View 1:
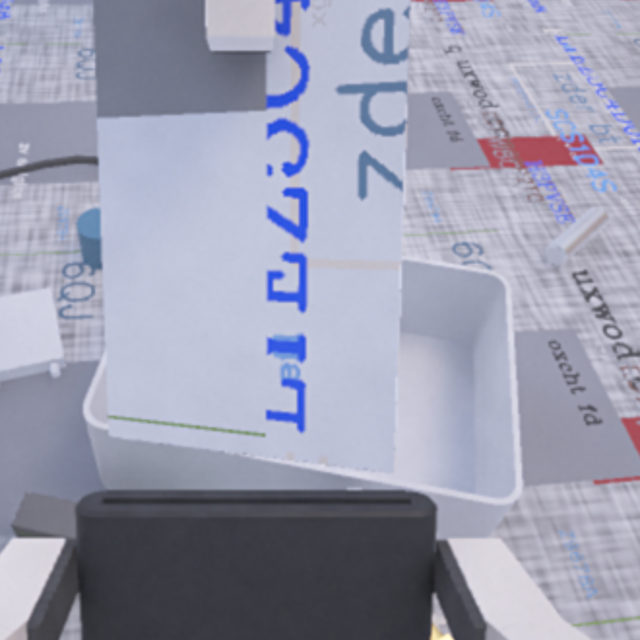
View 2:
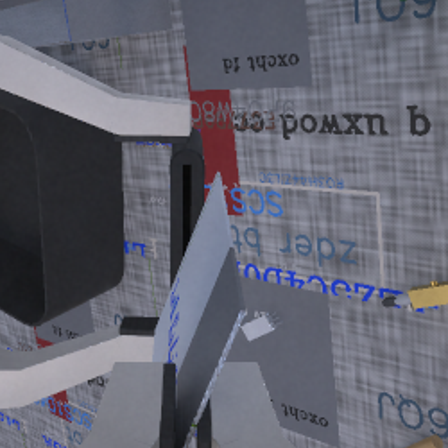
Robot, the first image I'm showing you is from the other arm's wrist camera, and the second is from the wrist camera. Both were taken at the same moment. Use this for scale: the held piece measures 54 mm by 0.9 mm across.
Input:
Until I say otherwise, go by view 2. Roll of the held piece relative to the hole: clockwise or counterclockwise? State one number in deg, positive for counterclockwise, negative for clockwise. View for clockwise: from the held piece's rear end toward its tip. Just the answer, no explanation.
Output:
-20
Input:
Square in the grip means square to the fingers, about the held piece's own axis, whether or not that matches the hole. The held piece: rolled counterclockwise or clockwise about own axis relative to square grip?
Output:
Clockwise
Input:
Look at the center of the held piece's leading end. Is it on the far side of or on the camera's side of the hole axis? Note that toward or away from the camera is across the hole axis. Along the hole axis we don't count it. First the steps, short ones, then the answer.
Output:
View 2: tip at (186, 253), hole at (186, 250)
View 1: tip at (241, 453), hole at (256, 500)
Let g be the gap along the axis, d the offset away from view 2's camera, and s the offset to the right in view 2
s ≈ 0.0 mm
In view 2 it looks 1.0 mm out along the axis: 0.38 g + 0.93 d = 1.0
In view 1 it looks 8.1 mm out along the axis: 0.92 g + 0.4 s = 8.1
Solving: g = 8.8 mm, d = -2.5 mm
Final answer: Camera's side
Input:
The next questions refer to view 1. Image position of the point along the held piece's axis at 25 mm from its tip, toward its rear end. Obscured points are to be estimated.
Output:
(241, 314)
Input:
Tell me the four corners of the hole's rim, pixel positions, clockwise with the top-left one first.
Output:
(103, 497), (408, 497), (411, 503), (100, 503)
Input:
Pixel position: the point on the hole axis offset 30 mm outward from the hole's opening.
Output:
(256, 336)
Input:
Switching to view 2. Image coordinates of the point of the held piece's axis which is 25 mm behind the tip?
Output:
(186, 290)
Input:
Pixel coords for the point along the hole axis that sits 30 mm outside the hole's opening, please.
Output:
(186, 292)
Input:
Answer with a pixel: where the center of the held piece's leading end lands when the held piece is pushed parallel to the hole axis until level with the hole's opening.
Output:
(186, 242)
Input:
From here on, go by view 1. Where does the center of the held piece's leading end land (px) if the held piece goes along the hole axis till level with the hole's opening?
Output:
(241, 500)
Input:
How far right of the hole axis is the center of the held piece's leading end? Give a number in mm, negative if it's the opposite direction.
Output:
-2.6
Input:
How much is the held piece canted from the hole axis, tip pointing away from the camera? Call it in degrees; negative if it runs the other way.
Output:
0
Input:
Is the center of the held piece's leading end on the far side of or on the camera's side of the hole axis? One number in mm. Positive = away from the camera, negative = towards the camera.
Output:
0.0
